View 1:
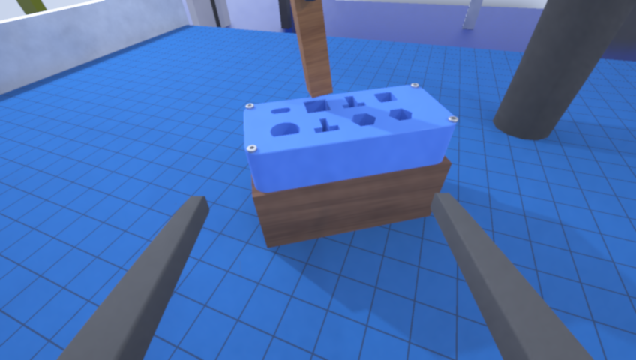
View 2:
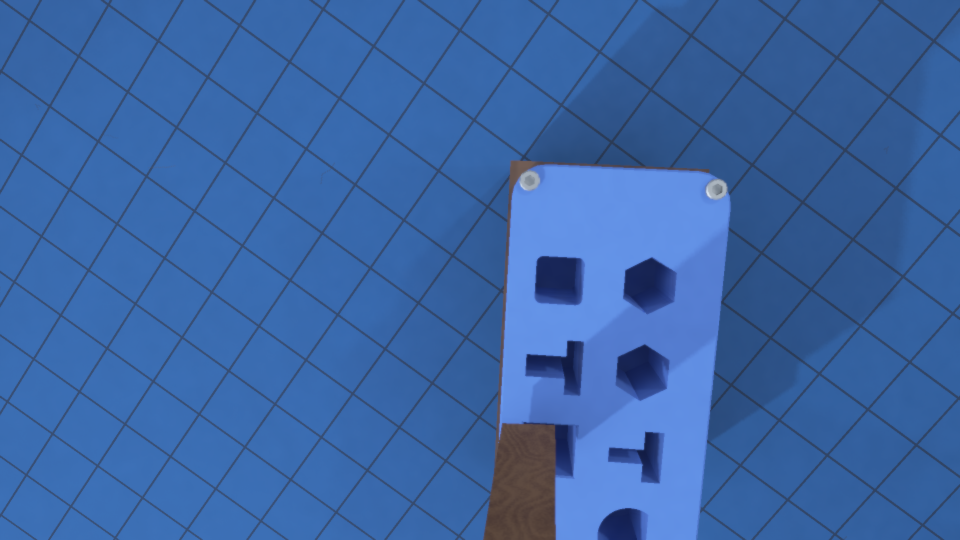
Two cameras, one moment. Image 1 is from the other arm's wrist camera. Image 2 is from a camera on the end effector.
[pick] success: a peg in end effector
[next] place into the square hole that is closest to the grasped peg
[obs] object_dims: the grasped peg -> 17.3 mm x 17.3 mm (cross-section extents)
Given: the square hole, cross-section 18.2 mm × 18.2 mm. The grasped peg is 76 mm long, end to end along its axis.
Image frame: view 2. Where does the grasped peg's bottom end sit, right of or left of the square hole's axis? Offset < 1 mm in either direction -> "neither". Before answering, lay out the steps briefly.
Tip at [528, 447], square hole at [548, 450]
Gap along the axis ≈ 8.5 mm
Pushed straight in, it lands at [528, 437]
Its miss has a component of 19.5 px left
Scale that way ≈ 2.92 px/mm
Offset = 19.5 / 2.92 = 6.7 mm
Final answer: Left
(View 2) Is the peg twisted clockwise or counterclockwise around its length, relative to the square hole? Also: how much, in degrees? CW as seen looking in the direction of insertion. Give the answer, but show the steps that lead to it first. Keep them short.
Across its tip, its midline runs from [503, 446] to [553, 448]
Matched to the square hole, that would run from [503, 444] to [553, 449]
So it's rolled about 3° counterclockwise
Final answer: Counterclockwise, 3 deg
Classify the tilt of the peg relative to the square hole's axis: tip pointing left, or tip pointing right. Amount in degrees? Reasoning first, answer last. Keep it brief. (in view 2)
Tip at [528, 447]
30 mm back along its center line: [524, 501]
If it were straight, that would be at [528, 490]
The difference has a component of 4.8 px left
At about 3.53 px/mm, that's 4.8 / 3.53 = 1.4 mm
Its back end leans asin(1.4 / 30) = 3° that way, so its tip points right
Final answer: Right, 3 deg
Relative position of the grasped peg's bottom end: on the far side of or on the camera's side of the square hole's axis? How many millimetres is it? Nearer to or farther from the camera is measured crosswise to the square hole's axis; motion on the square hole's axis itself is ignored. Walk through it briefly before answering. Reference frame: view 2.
View 2: tip at [528, 447], square hole at [548, 450]
View 1: tip at [319, 91], square hole at [317, 105]
Let g be the gap along the axis, d the offset away from view 2's camera, and s the offset to the right in view 2
s ≈ -6.7 mm
In view 2 it looks -1.3 mm out along the axis: 0.4 g + 0.92 d + 0.03 s = -1.3
In view 1 it looks 11.2 mm out along the axis: 0.88 g - 0.14 d - 0.45 s = 11.2
Solving: g = 8.5 mm, d = -4.9 mm
Final answer: Camera's side, 4.9 mm
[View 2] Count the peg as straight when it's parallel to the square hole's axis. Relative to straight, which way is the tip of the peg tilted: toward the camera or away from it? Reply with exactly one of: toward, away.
toward
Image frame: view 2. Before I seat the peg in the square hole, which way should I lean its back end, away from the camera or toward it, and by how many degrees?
Toward the camera, by 7 degrees.
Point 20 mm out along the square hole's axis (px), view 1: [316, 81]
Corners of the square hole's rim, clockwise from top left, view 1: [304, 102], [325, 99], [330, 109], [308, 112]
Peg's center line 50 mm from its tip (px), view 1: [309, 22]
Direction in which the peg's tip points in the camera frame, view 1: [0.15, 0.72, 0.68]
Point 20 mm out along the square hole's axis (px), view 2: [550, 476]
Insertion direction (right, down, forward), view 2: [0.07, -0.13, 0.99]
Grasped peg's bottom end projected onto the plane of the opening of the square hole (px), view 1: [320, 101]
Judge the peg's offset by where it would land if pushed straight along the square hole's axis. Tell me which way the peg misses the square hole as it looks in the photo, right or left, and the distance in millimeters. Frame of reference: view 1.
Right, 2.7 millimeters
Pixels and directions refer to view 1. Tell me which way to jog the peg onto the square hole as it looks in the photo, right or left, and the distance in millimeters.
Left, 2.7 millimeters
